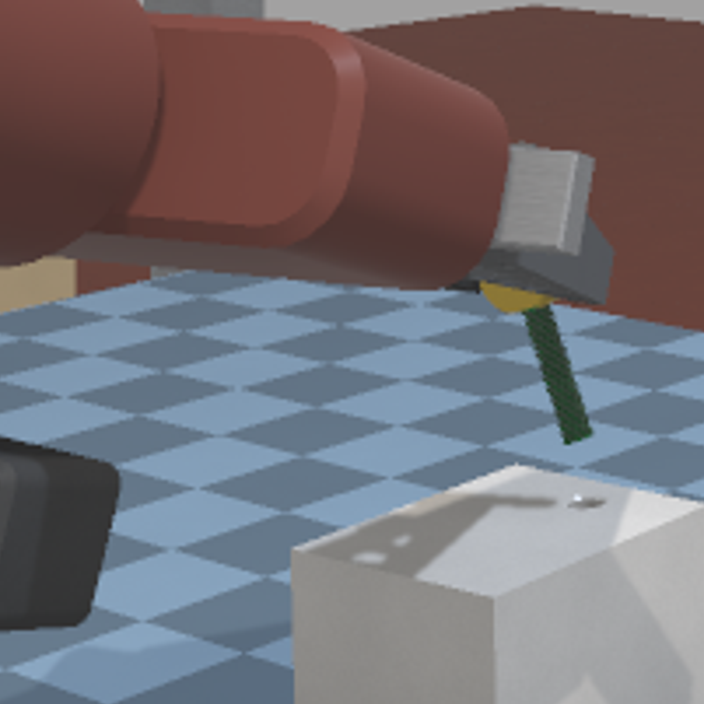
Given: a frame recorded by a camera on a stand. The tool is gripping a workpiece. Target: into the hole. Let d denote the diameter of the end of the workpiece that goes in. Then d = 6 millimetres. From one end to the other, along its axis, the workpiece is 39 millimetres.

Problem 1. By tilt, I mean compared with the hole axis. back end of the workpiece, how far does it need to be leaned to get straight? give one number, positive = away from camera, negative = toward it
-10°

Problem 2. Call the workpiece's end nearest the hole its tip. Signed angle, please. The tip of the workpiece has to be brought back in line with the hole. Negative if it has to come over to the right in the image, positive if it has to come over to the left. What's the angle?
17°

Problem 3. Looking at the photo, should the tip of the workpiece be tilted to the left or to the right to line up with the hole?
To the left.

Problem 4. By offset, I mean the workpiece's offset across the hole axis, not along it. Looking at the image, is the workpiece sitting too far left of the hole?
Yes

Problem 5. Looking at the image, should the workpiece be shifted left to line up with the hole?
No
